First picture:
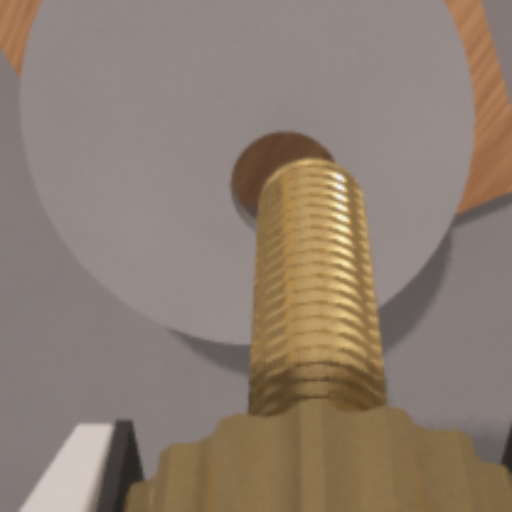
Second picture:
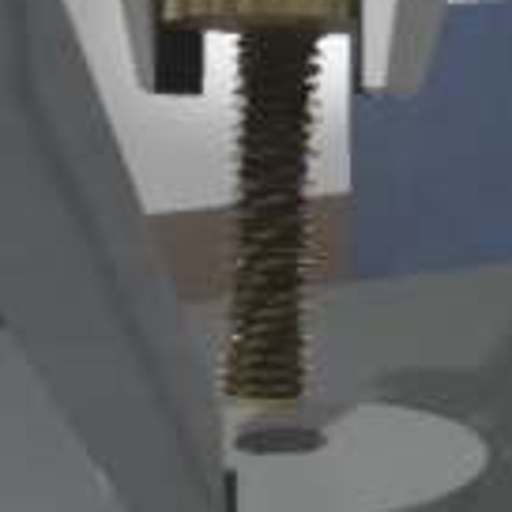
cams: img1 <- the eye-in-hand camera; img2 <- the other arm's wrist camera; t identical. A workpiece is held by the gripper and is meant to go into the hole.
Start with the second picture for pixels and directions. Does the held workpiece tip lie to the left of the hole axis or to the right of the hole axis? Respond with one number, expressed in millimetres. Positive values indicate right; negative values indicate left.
-4
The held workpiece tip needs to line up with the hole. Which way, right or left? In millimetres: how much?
Right, 4 mm
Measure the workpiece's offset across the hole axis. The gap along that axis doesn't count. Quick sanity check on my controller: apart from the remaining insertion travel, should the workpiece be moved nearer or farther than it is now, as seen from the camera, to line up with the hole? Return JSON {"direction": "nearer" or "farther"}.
{"direction": "nearer"}
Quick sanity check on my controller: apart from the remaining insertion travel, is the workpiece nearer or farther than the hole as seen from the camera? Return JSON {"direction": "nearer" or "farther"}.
{"direction": "farther"}
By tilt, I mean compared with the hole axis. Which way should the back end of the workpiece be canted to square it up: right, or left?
It should be canted left.
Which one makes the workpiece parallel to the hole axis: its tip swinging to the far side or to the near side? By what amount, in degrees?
Far side, 8°
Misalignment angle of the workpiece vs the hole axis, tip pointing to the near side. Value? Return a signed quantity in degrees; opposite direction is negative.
8
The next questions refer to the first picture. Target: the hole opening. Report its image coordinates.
[286, 188]
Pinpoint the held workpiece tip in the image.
[311, 207]
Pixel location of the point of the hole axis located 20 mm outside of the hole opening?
[284, 231]
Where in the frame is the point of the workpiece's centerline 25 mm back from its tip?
[313, 289]
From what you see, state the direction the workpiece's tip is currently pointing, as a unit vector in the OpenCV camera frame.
[-0.01, -0.75, 0.67]
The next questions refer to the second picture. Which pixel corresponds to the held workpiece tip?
[262, 400]
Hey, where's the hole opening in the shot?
[281, 441]
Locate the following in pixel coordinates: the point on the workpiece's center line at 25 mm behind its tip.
[268, 283]
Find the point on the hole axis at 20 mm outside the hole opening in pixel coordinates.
[278, 351]
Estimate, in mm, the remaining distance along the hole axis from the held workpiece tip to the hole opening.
9 mm
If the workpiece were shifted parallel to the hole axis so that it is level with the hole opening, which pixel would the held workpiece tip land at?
[264, 438]
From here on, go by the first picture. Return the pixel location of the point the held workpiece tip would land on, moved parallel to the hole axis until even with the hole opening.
[310, 189]
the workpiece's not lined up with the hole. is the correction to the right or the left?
to the left
